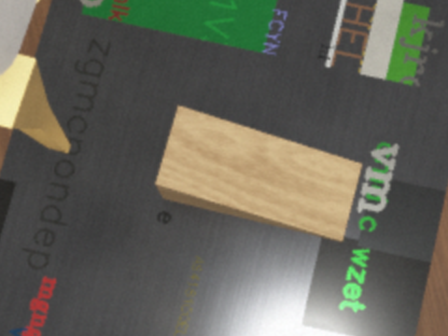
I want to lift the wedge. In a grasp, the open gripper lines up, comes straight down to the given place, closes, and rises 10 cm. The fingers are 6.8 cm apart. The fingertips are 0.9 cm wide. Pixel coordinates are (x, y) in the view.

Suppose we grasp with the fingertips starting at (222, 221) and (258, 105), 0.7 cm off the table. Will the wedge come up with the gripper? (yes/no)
yes
